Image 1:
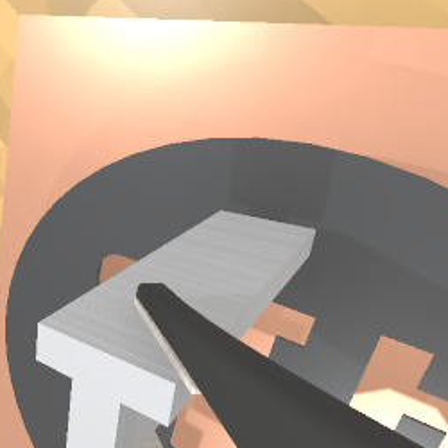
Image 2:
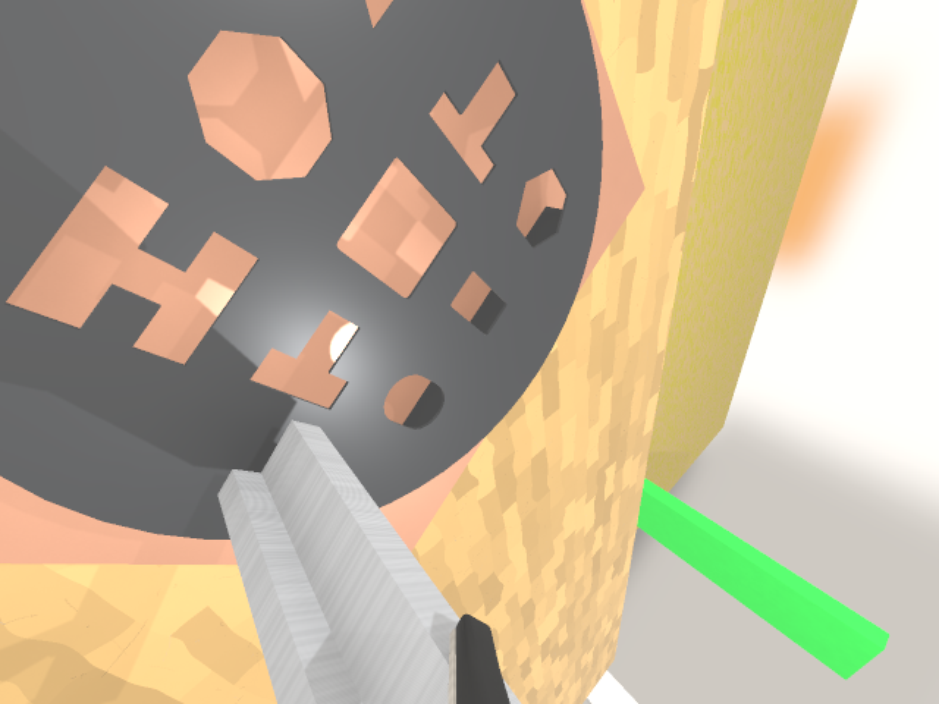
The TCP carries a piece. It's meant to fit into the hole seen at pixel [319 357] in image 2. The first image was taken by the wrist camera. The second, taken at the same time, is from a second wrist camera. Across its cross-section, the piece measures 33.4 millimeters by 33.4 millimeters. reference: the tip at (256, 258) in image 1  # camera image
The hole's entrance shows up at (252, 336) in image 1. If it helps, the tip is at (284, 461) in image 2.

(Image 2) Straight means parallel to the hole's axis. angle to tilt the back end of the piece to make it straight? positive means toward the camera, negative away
-2.1°
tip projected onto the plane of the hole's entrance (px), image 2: (274, 443)
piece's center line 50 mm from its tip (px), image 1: (211, 301)
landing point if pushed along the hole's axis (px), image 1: (266, 251)
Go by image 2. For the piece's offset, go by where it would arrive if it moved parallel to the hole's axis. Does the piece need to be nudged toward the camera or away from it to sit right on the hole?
Toward it
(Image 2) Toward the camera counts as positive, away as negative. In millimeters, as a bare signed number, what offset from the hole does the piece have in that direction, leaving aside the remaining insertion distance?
-23.3
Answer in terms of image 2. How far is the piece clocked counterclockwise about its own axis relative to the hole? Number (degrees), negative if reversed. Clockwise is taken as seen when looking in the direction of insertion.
4.1
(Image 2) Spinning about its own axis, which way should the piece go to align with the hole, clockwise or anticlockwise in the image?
It should go clockwise.
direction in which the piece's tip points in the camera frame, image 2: [-0.61, -0.34, 0.71]
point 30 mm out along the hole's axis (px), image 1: (227, 363)
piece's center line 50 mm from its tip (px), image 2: (334, 554)
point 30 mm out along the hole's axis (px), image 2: (351, 391)
